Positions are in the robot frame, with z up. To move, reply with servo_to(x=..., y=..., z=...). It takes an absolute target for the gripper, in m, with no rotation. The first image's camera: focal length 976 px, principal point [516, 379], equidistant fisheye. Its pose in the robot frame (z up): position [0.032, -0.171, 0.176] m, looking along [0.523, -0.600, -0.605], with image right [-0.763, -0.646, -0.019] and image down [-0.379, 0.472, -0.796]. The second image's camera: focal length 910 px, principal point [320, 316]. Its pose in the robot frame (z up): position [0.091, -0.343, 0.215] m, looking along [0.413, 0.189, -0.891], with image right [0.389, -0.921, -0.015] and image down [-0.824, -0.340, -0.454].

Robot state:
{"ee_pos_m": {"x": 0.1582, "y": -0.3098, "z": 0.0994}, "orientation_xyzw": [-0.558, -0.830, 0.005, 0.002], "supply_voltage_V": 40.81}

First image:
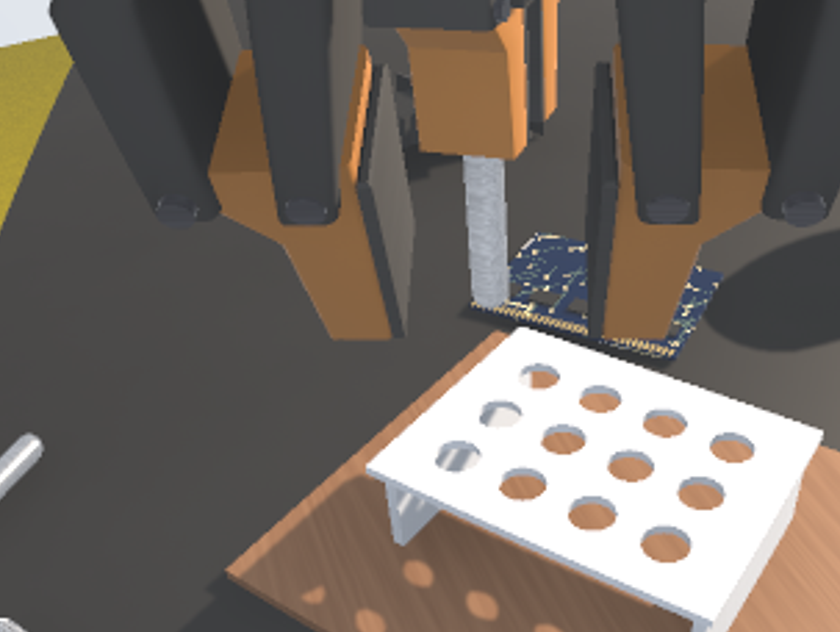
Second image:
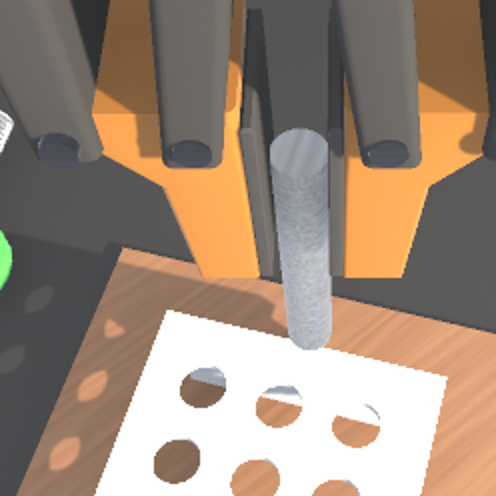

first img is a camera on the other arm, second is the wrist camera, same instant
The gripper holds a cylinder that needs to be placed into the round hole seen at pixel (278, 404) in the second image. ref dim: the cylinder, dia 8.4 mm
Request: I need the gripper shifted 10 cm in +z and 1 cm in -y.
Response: servo_to(x=0.1582, y=-0.3198, z=0.1994)

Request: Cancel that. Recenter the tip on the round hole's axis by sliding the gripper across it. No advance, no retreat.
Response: servo_to(x=0.1518, y=-0.3043, z=0.0994)
